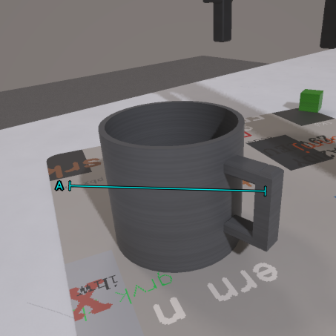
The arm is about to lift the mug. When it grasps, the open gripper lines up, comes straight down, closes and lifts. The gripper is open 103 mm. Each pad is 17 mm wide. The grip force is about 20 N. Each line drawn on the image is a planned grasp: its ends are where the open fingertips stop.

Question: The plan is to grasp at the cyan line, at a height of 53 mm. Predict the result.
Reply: A finger hits the mug on the way in.
